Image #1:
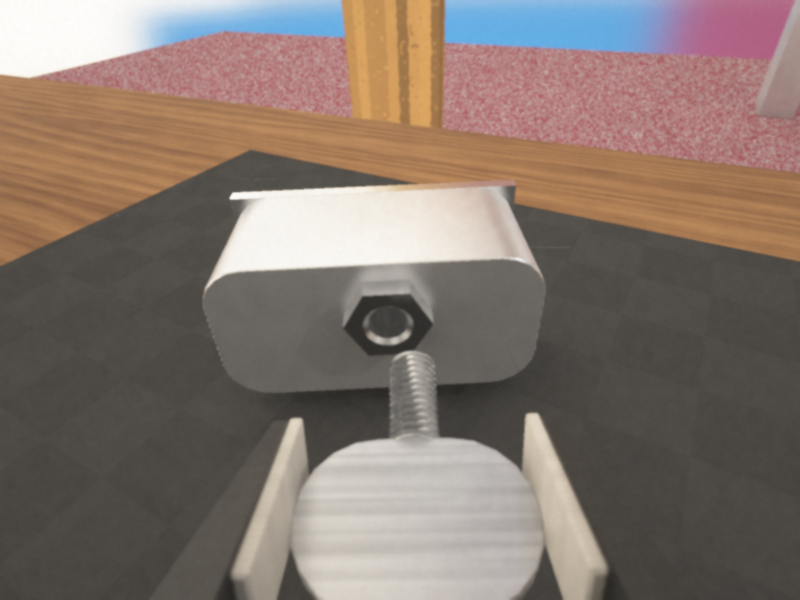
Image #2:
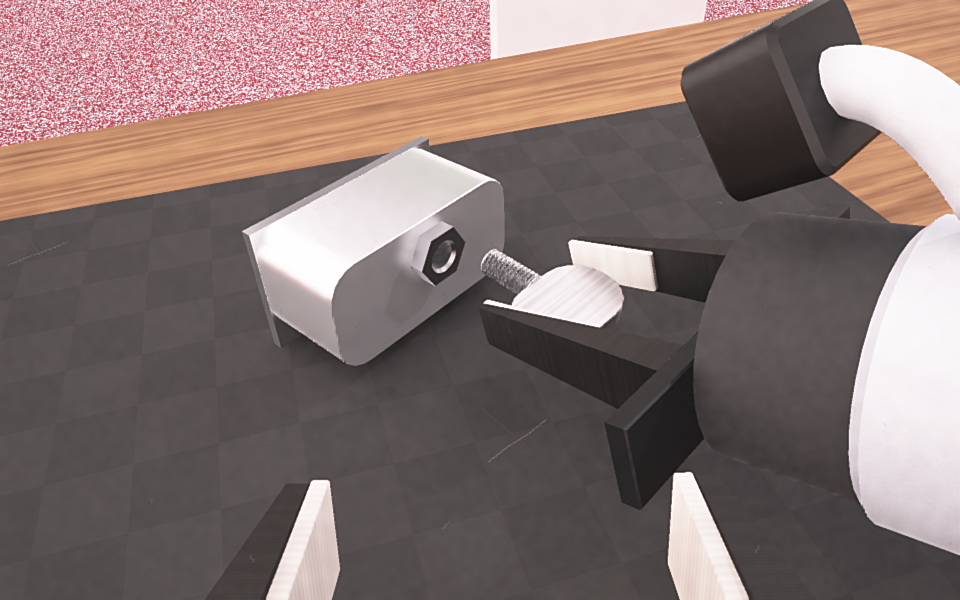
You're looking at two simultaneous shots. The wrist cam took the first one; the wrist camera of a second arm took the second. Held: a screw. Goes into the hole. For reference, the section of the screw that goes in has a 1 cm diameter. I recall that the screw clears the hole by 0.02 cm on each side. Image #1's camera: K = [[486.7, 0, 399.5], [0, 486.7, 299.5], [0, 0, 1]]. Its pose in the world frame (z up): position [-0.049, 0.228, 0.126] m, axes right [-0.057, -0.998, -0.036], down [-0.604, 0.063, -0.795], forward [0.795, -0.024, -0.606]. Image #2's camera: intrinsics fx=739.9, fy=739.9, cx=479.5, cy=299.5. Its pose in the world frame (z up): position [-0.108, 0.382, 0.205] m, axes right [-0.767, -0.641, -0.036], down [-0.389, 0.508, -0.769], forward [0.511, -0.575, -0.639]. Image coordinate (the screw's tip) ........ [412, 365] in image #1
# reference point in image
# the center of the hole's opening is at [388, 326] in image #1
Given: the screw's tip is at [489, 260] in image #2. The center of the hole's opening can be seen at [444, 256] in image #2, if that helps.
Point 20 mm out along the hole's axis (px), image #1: [389, 384]
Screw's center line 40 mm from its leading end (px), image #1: [417, 557]
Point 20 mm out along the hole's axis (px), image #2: [485, 277]
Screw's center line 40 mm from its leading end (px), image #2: [580, 317]
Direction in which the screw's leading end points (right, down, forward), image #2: [-0.73, -0.48, 0.49]
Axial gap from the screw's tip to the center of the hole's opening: 17.4 mm
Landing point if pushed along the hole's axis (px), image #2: [453, 243]
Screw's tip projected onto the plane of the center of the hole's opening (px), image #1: [408, 315]

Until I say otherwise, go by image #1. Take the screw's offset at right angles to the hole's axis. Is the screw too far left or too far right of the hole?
right

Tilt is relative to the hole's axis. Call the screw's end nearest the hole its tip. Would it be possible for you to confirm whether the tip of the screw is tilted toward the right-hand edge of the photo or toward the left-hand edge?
It is tilted toward the right-hand edge.

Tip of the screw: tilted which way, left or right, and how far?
2° to the right

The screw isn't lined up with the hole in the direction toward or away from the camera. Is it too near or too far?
Too near

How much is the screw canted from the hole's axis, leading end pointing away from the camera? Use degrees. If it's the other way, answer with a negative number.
-5

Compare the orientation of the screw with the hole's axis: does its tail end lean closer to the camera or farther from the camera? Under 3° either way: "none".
Farther

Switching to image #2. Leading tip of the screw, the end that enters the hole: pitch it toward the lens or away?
Away
